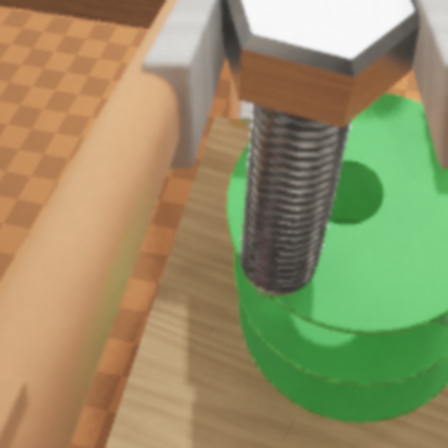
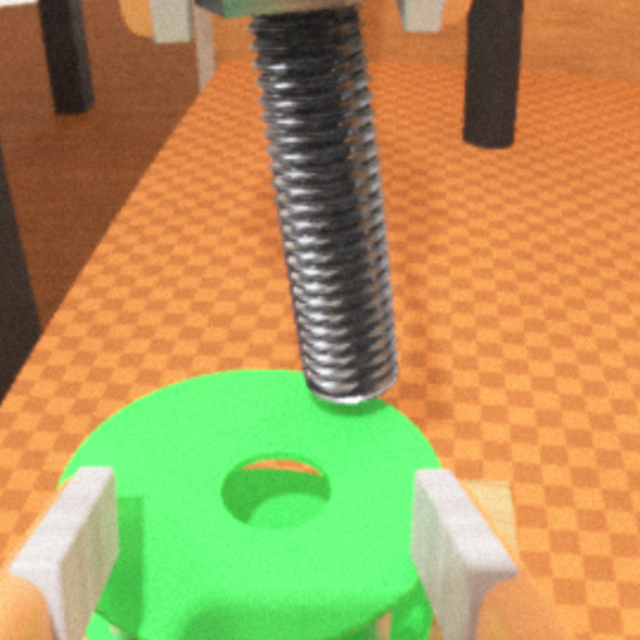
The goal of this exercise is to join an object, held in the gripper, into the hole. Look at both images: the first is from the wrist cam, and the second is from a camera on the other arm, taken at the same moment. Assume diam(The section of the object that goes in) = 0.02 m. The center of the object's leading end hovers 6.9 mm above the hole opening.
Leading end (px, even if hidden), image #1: [279, 258]
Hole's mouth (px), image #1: [346, 191]
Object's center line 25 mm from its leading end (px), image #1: [287, 205]
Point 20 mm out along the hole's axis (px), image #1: [348, 147]
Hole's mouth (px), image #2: [276, 489]
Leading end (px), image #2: [351, 378]
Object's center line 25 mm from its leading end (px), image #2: [338, 272]
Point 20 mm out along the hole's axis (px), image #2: [270, 407]
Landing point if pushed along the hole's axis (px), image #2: [351, 403]
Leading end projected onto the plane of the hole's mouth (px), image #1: [280, 272]
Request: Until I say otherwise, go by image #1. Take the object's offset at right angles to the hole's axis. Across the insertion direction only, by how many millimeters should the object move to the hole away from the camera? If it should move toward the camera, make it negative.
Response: +24 mm
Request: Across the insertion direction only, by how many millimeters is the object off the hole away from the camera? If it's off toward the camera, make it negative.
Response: -24 mm
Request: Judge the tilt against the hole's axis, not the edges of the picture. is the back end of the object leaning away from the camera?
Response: no
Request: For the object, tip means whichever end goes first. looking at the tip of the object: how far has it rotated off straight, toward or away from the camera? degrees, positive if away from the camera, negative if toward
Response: +2°
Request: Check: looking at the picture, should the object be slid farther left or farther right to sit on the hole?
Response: Farther right
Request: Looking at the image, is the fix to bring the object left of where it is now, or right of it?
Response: The fix is to bring it right.
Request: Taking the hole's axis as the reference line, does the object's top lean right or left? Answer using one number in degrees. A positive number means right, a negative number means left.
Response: +6
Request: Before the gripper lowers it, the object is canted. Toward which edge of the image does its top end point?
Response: Right
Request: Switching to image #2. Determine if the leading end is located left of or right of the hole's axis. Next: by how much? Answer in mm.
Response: 15 mm right
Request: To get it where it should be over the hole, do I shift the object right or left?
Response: left
